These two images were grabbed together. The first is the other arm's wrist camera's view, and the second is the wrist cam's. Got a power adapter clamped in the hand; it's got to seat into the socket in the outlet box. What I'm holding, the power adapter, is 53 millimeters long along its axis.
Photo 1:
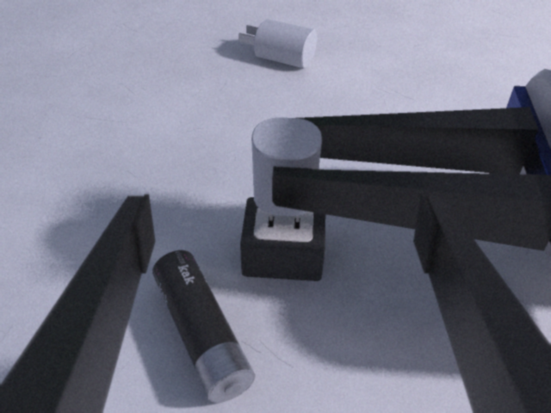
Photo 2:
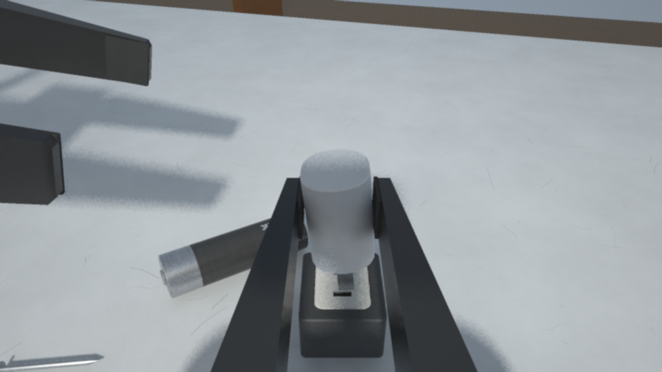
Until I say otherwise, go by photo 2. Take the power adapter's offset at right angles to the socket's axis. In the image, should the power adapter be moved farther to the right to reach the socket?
No
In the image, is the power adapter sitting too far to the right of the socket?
Yes
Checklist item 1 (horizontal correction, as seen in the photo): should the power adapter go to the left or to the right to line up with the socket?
Left
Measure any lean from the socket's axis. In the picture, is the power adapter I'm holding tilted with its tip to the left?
No
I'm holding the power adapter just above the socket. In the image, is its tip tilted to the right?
Yes
